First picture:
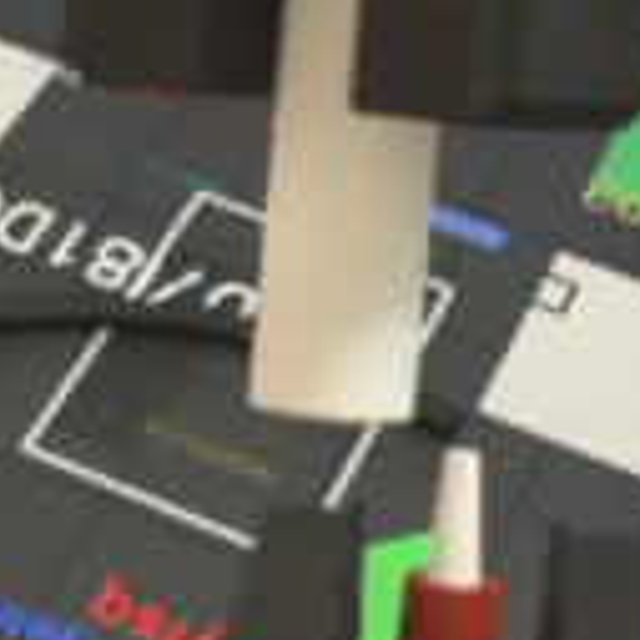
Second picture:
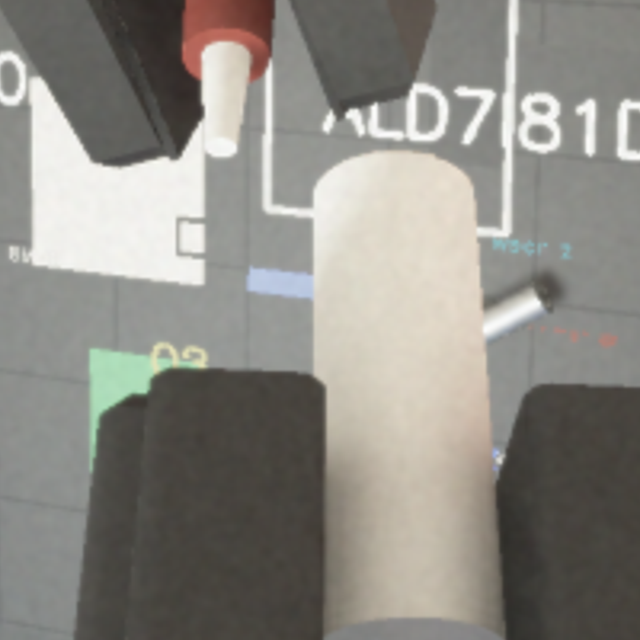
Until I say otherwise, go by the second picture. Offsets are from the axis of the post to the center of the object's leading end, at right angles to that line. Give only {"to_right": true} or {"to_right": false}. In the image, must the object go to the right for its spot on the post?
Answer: {"to_right": false}
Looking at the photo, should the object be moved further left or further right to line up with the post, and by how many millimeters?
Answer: Further left, 10.8 mm
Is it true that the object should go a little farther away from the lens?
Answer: No
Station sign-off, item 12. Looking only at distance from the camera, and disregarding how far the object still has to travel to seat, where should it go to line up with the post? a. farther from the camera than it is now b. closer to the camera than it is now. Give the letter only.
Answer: b
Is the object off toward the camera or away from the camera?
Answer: away from the camera
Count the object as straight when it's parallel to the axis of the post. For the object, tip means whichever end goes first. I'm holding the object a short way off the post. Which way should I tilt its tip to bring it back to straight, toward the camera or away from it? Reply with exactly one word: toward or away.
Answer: away
